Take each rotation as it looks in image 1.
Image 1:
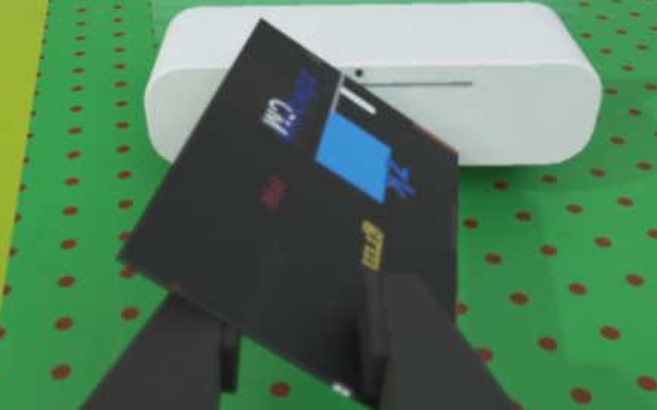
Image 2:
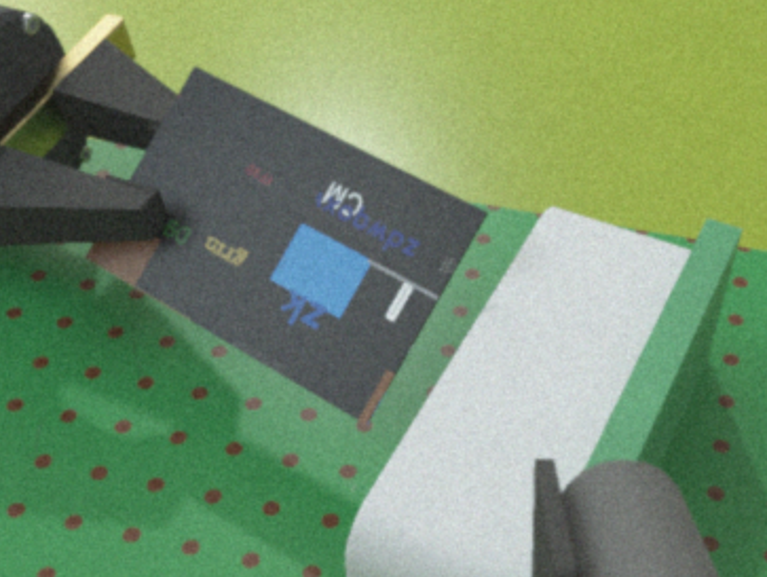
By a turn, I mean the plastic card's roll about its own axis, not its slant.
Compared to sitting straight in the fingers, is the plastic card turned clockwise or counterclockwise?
Clockwise
